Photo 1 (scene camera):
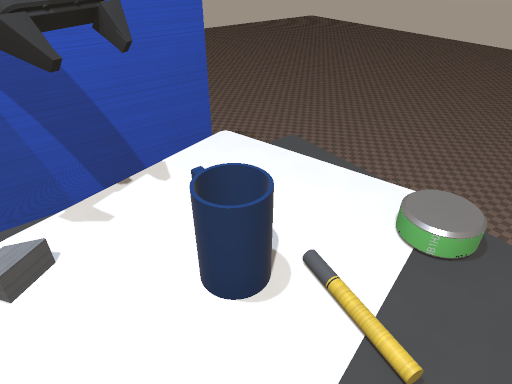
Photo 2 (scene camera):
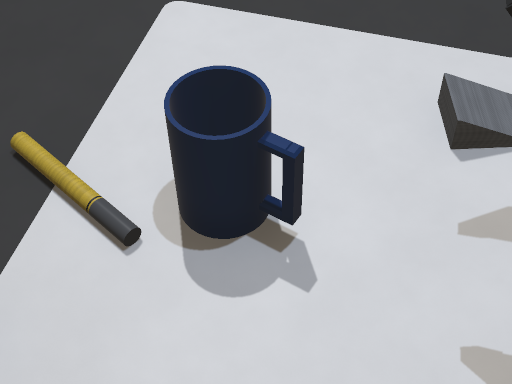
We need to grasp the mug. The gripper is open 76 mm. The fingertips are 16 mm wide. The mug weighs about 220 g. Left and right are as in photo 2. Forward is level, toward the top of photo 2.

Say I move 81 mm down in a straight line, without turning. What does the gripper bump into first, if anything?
Nothing
